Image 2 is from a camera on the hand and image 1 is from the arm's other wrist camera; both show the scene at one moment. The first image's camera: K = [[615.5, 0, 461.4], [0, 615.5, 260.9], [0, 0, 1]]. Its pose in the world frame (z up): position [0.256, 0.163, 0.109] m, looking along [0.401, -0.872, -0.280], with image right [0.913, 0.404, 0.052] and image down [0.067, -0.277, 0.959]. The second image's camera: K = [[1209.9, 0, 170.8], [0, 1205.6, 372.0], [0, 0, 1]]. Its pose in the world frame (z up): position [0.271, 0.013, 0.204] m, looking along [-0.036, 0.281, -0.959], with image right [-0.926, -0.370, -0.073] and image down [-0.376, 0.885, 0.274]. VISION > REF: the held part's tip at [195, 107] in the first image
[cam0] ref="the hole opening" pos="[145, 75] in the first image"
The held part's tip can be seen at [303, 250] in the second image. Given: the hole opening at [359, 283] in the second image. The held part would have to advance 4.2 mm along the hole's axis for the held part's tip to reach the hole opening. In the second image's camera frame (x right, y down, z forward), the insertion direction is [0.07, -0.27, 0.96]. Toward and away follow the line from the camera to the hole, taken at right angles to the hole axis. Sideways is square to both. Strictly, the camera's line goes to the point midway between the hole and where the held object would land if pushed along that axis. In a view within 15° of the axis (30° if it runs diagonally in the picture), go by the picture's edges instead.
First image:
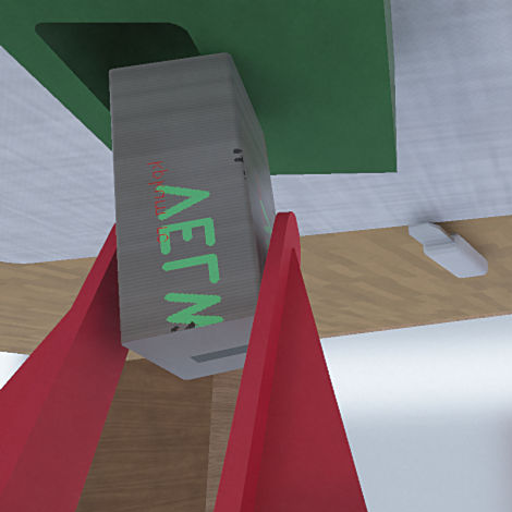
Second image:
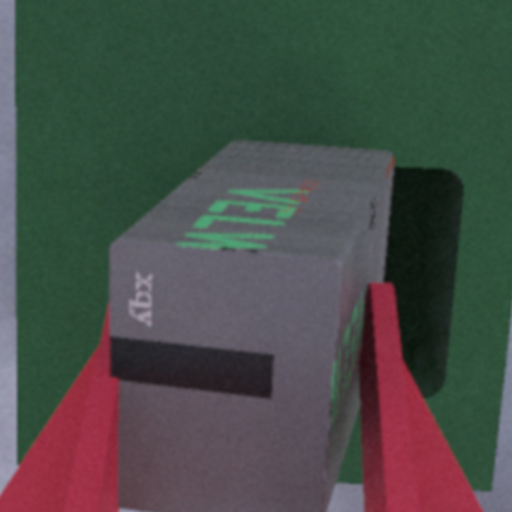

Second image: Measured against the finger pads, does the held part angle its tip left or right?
right
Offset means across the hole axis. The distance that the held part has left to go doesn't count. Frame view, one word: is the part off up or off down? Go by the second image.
up
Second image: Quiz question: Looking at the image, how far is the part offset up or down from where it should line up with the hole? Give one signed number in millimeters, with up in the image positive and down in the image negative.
+5.4 mm
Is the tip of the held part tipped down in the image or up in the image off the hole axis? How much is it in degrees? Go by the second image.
5.3° up
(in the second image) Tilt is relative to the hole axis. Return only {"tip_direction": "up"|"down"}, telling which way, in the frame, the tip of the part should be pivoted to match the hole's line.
{"tip_direction": "down"}
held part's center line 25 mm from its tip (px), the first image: [206, 212]
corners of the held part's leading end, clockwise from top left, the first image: [106, 69], [229, 51], [265, 137], [166, 153]
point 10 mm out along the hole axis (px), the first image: [140, 120]
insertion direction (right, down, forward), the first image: [-0.05, -0.96, 0.28]
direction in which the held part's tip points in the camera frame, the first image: [-0.24, -0.90, 0.35]
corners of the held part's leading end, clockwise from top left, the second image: [228, 139], [395, 151], [376, 357], [220, 339]
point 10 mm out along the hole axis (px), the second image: [365, 298]
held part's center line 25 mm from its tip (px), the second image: [270, 305]
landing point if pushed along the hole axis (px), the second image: [302, 244]
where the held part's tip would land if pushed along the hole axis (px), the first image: [196, 89]
